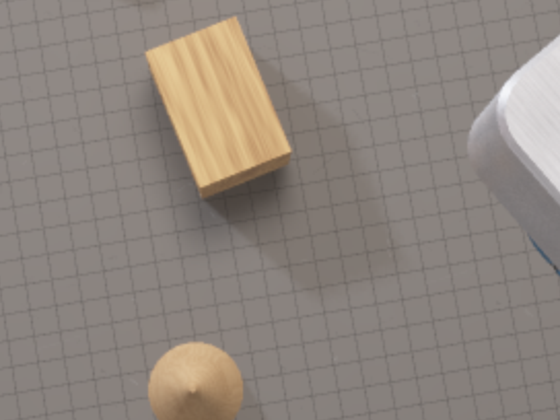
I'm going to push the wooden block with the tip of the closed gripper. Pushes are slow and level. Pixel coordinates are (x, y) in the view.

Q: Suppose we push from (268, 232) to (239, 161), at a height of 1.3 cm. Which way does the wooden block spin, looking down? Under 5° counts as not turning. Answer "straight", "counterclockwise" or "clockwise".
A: straight
